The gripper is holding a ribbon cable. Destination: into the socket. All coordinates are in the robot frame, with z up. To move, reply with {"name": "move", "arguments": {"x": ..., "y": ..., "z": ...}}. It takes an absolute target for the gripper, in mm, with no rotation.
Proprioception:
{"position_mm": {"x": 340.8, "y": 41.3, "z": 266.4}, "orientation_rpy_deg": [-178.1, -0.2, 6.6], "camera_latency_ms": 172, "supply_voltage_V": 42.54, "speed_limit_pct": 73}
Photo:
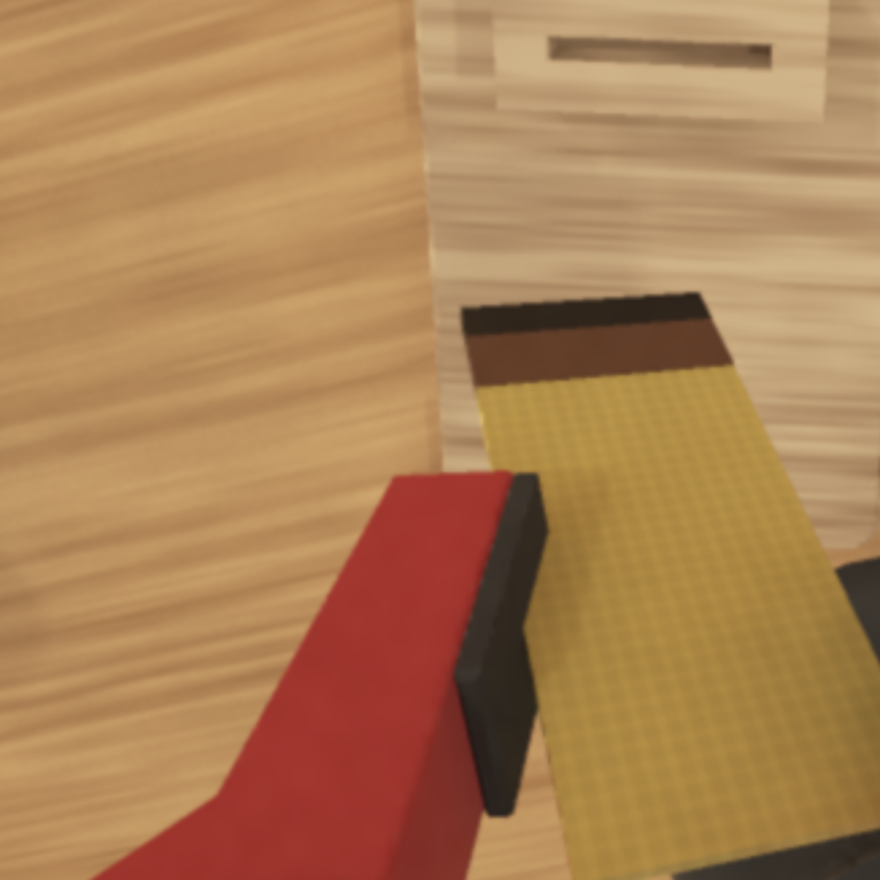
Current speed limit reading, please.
73%
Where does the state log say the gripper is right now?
{"x": 340.8, "y": 41.3, "z": 266.4}
